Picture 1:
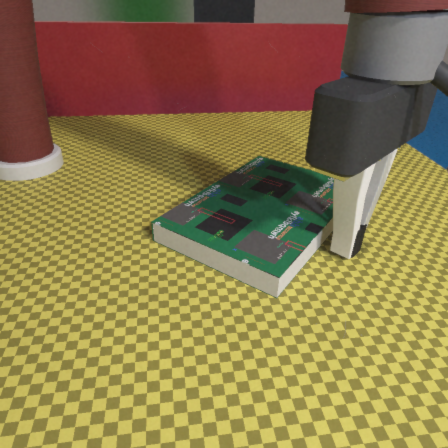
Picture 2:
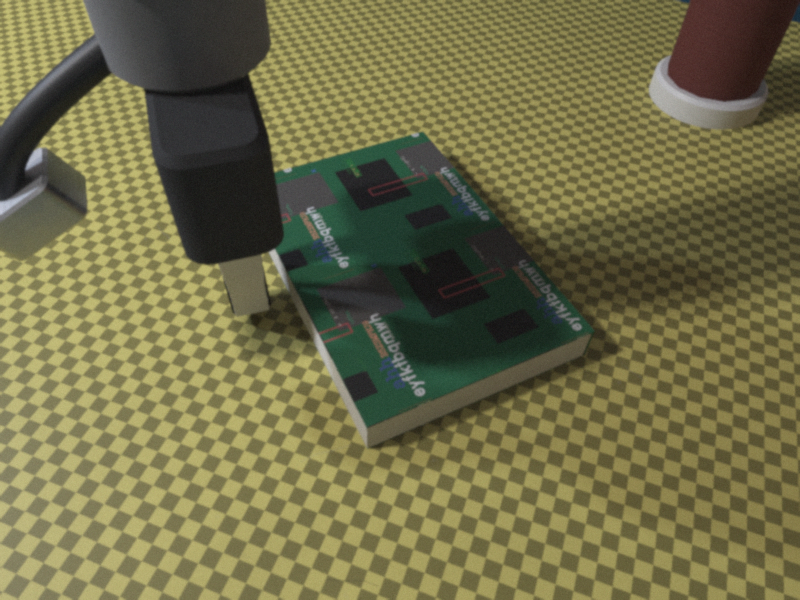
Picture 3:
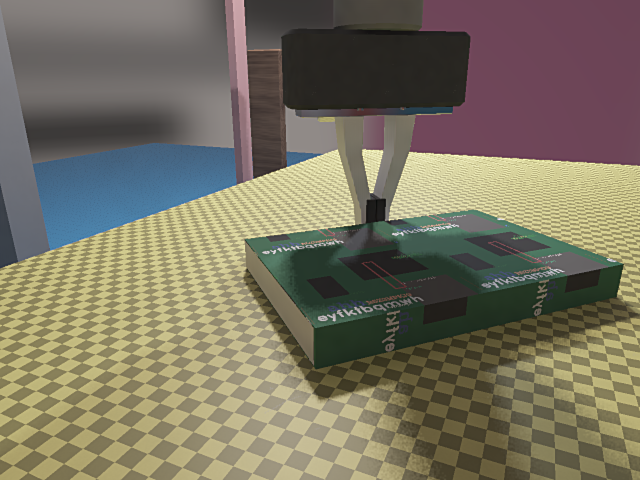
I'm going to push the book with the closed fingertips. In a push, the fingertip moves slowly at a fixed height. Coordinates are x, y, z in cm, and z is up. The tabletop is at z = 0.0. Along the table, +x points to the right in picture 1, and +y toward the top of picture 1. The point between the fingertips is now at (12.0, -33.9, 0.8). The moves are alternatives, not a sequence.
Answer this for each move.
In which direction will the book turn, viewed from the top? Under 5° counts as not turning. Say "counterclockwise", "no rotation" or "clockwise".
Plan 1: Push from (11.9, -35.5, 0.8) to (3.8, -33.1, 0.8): clockwise
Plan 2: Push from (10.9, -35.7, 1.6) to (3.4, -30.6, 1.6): clockwise
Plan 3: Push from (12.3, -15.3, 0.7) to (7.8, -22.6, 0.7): no rotation
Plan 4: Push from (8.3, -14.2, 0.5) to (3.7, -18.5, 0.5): counterclockwise
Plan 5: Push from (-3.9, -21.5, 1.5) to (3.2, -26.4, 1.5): no rotation
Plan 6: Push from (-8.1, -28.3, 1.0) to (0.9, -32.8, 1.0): counterclockwise
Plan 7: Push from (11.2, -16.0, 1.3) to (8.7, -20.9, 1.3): no rotation
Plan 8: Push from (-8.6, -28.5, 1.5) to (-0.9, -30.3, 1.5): counterclockwise
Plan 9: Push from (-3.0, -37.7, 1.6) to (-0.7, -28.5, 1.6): clockwise
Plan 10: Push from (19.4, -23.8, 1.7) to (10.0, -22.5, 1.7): counterclockwise
